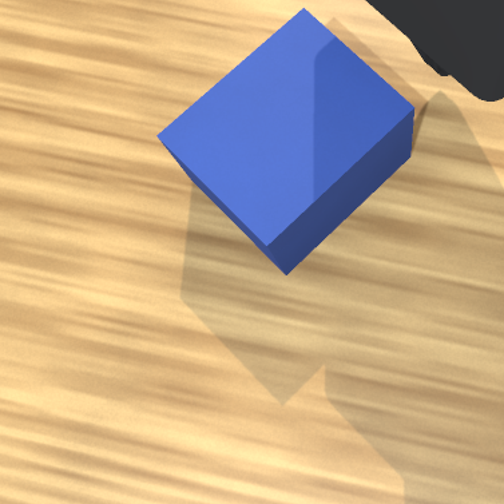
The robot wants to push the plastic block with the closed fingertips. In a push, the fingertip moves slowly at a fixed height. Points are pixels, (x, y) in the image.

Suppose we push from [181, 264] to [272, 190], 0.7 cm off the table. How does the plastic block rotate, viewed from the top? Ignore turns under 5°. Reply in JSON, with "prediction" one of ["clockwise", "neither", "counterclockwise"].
{"prediction": "neither"}
